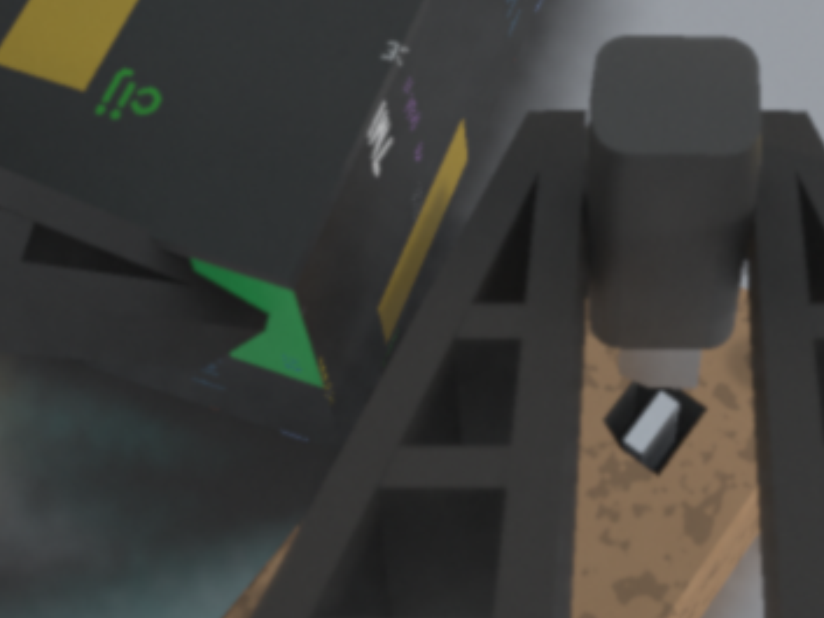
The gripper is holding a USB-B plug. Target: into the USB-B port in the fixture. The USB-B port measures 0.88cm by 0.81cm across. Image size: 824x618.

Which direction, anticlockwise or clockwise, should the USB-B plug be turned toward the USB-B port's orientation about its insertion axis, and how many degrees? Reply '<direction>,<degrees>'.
clockwise,36
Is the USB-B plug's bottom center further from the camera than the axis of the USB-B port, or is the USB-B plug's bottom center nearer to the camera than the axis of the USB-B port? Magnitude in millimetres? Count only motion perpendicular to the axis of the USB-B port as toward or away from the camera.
Further, 1 mm
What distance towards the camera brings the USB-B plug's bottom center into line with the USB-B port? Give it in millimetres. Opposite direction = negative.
1
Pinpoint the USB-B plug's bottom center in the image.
[657, 347]
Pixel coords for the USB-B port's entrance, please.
[651, 419]
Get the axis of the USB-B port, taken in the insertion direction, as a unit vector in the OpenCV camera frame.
[-0.03, 0.58, 0.81]
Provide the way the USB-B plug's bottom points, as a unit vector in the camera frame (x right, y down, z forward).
[-0.03, 0.58, 0.81]
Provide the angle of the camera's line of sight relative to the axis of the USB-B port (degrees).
20°
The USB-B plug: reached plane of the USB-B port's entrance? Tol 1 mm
No
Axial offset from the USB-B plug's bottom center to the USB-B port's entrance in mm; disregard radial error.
18 mm
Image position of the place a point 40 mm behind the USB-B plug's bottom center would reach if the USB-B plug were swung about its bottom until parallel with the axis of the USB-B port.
[673, 148]
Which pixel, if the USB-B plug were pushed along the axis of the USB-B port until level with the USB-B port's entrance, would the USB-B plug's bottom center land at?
[652, 413]
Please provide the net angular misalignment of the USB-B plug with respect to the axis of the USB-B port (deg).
0°
